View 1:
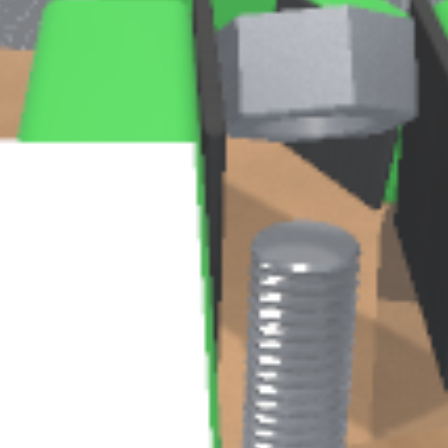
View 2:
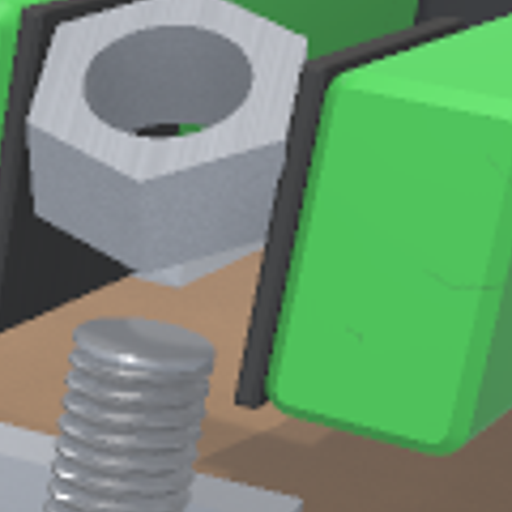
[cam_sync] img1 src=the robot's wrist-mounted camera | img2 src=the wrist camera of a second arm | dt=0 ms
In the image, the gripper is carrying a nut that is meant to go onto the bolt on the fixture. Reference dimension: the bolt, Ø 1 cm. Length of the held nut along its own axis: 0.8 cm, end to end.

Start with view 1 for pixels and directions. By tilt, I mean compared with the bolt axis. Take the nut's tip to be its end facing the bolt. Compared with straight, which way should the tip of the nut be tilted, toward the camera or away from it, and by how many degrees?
Away from the camera, 31°

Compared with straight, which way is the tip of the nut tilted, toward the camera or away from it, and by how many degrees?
Toward the camera, 31°

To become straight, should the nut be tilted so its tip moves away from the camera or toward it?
It should be tilted so its tip moves away from the camera.

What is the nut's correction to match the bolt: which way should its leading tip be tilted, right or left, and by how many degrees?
Left, 6 degrees
